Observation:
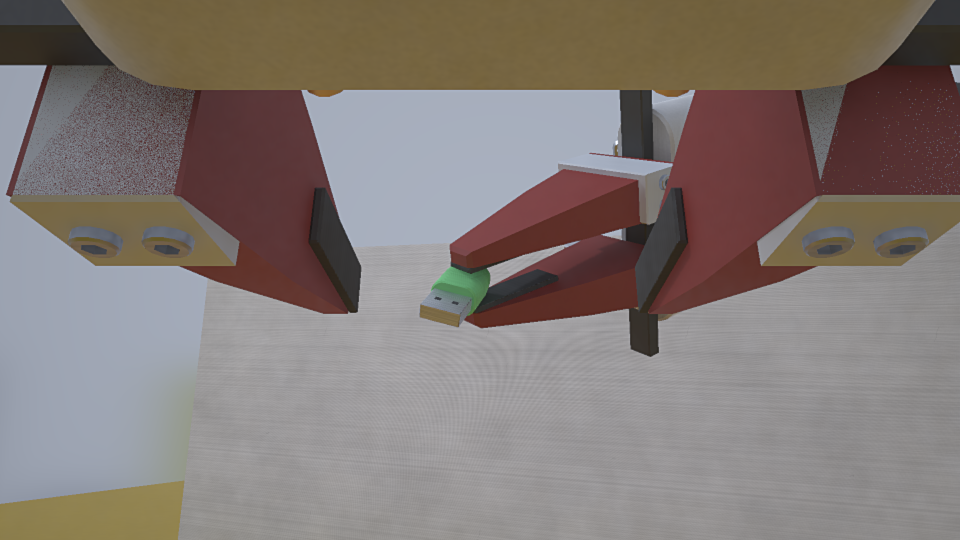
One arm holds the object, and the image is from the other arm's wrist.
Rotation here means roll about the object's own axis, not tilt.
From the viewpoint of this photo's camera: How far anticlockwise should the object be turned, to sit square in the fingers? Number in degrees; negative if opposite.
15

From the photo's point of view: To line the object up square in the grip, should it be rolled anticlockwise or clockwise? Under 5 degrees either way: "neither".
anticlockwise
